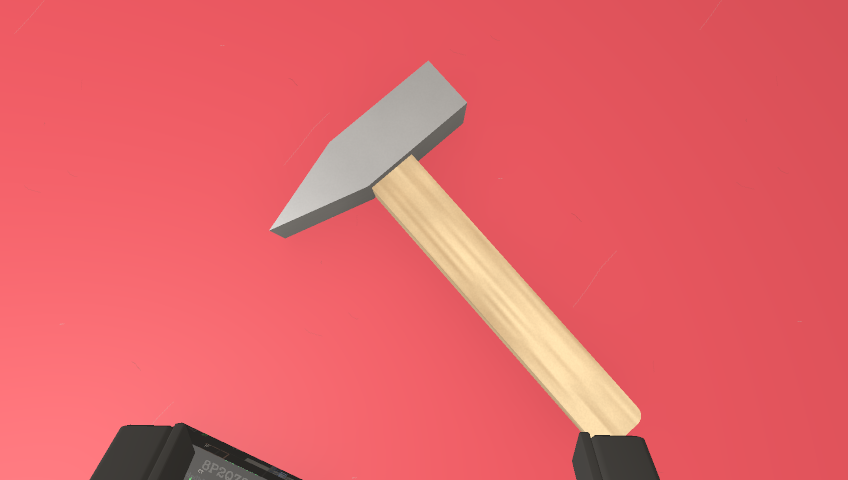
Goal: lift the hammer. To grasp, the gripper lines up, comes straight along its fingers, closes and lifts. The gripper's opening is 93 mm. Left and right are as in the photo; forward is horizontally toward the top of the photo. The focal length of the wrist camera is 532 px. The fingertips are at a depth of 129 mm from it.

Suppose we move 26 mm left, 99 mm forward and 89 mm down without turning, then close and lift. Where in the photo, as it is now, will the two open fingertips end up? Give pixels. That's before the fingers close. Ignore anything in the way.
[234, 151] and [449, 155]

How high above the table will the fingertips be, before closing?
27 mm

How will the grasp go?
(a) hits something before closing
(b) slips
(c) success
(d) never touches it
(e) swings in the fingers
b
